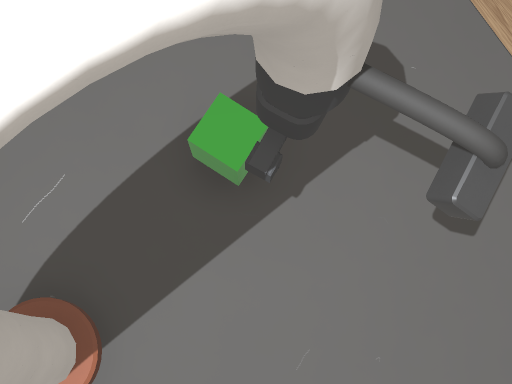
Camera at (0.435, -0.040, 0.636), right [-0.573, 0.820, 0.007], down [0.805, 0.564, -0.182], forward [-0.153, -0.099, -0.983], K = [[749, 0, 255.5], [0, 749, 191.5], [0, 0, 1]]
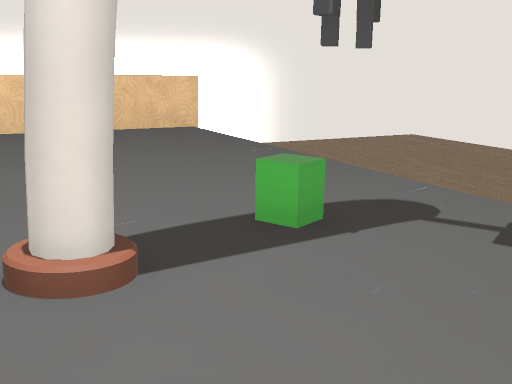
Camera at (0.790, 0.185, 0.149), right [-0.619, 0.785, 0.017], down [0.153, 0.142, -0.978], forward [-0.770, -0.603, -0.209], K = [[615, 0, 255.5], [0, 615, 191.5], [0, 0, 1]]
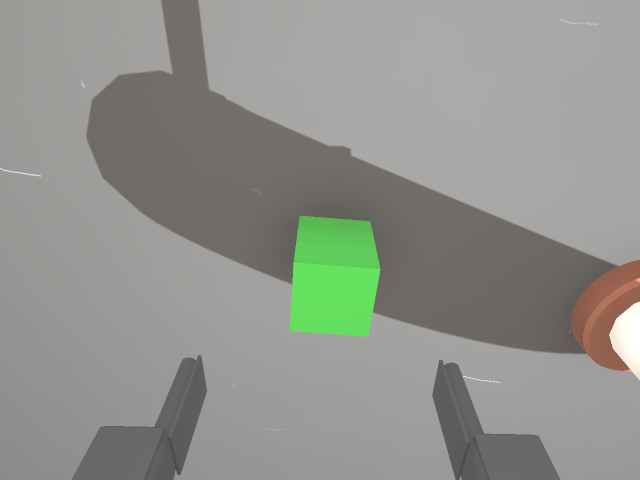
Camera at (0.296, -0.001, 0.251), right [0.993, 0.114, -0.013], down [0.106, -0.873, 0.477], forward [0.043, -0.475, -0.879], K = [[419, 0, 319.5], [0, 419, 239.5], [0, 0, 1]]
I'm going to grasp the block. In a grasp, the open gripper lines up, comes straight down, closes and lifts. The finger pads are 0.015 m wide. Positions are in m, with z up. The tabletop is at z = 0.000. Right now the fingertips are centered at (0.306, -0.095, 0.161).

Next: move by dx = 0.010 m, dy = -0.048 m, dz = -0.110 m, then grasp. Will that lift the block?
Yes.

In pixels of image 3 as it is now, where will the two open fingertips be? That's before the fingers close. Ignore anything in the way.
(271, 291) and (388, 293)

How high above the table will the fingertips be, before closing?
0.051 m
